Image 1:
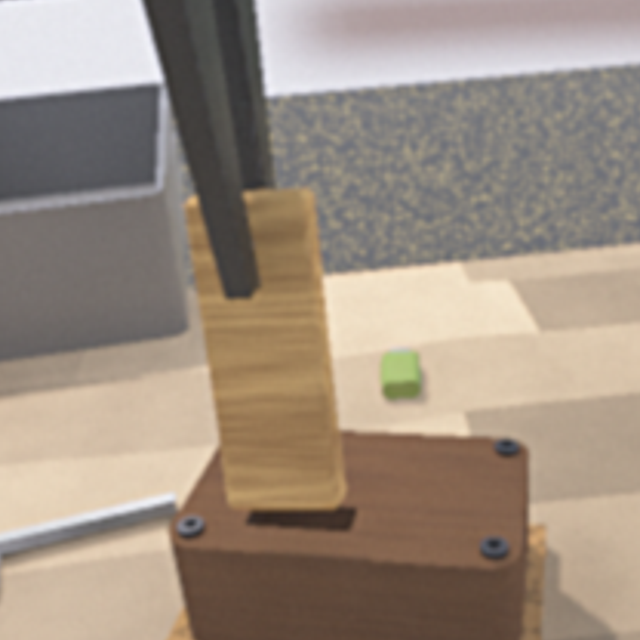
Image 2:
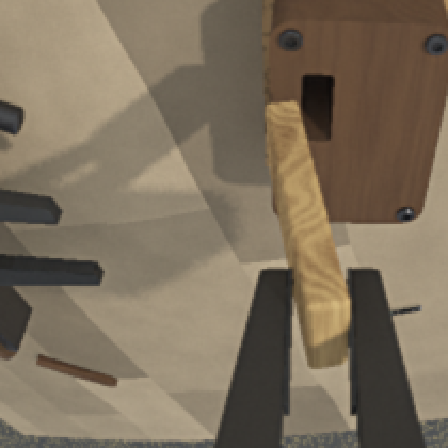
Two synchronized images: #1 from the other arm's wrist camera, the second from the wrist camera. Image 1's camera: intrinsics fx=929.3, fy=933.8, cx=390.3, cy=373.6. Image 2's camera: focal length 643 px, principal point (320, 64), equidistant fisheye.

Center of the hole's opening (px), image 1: (301, 516)
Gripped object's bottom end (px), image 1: (288, 502)
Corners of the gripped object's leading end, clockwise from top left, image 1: (243, 496), (341, 495), (335, 508), (234, 509)
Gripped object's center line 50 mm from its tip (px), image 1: (257, 260)
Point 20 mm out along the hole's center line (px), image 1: (291, 438)
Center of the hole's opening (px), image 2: (316, 109)
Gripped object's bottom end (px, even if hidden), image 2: (282, 136)
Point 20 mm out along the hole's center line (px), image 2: (316, 161)
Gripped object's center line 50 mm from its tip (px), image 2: (317, 290)
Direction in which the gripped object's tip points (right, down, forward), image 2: [-0.18, -0.54, 0.82]
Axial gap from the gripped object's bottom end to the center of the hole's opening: 1.03 cm
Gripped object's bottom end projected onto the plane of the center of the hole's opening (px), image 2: (284, 110)
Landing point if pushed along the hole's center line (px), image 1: (293, 542)

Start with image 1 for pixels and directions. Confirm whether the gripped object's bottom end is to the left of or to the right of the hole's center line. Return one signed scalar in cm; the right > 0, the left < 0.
-0.23

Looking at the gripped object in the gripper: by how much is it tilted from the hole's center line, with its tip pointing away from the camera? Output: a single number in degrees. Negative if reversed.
-10.9

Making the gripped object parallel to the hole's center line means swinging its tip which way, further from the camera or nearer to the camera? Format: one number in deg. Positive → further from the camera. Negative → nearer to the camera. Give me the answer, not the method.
10.9

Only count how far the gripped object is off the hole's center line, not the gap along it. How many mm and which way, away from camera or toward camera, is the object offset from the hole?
8.5 mm toward the camera.

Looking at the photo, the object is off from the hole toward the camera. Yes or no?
Yes
